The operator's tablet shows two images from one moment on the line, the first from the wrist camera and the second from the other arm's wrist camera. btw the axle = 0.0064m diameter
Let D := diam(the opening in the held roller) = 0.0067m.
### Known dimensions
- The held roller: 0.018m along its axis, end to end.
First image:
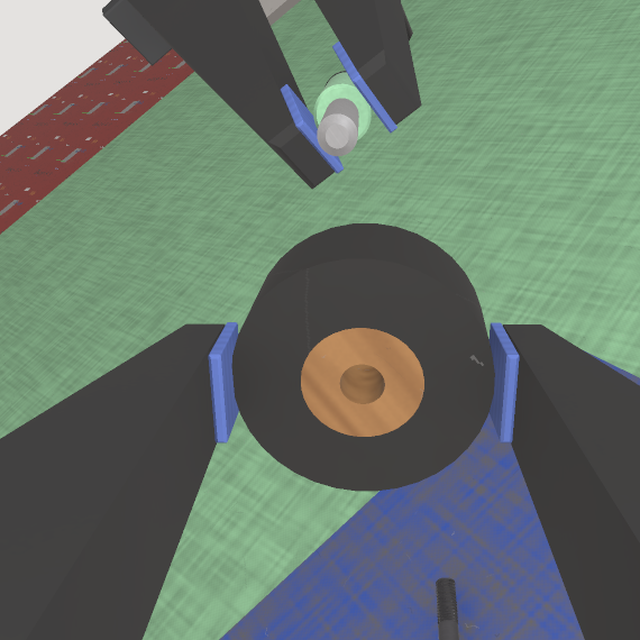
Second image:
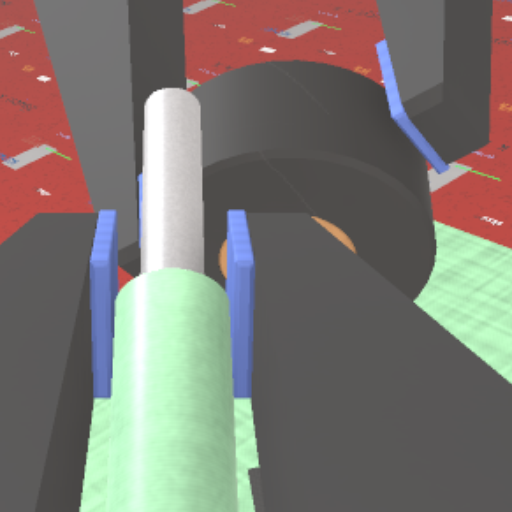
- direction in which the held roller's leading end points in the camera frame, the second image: [-0.06, 0.75, -0.66]
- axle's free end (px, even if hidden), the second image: x=172, y=101
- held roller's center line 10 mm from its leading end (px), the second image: x=287, y=209
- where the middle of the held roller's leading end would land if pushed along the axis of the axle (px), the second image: x=288, y=269
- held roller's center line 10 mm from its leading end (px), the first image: x=365, y=360

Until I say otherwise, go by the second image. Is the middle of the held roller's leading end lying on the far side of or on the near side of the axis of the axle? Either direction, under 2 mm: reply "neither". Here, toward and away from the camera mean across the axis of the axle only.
far side

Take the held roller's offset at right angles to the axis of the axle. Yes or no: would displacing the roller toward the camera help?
Yes
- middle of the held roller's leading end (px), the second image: x=287, y=262
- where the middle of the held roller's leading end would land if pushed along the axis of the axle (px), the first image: x=367, y=331
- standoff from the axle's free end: 1.4 mm
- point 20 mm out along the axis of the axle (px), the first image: x=331, y=157
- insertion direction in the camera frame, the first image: [-0.01, -0.43, 0.91]
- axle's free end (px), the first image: x=337, y=136
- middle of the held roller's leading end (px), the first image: x=367, y=334

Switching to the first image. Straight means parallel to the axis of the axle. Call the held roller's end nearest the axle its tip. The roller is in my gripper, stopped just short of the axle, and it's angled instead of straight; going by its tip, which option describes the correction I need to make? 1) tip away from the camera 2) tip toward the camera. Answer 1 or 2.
1

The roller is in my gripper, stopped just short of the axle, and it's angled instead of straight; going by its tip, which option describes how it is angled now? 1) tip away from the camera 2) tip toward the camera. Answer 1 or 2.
2
